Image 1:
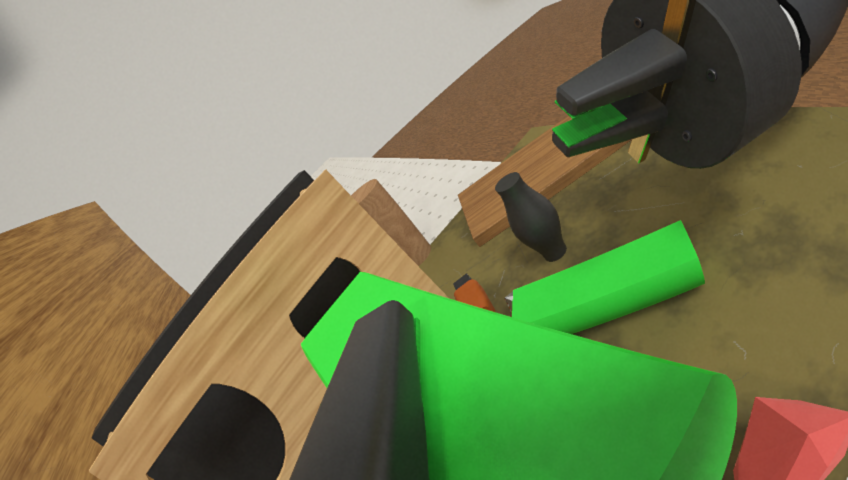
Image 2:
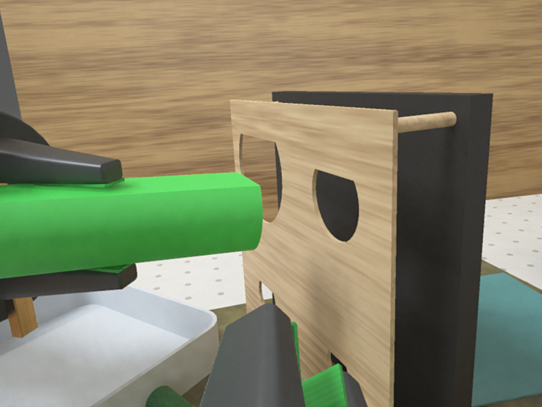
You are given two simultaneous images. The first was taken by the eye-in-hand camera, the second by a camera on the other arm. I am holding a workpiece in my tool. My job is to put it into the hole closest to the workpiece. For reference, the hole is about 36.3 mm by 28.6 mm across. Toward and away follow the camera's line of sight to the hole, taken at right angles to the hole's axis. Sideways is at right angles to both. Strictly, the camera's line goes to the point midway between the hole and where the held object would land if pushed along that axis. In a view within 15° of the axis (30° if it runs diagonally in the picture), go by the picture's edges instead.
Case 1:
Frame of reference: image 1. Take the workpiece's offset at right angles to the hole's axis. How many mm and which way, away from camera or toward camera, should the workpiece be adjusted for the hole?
3.8 mm away from the camera.
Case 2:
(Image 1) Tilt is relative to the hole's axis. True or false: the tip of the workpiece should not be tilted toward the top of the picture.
True
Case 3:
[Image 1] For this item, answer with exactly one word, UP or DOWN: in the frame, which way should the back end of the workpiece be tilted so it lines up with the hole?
UP
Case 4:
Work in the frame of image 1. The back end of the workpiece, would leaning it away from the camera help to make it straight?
Yes
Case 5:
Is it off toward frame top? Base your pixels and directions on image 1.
No
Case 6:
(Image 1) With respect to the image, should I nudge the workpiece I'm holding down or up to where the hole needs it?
up
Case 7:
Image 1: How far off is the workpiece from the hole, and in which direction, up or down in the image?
4.5 mm down
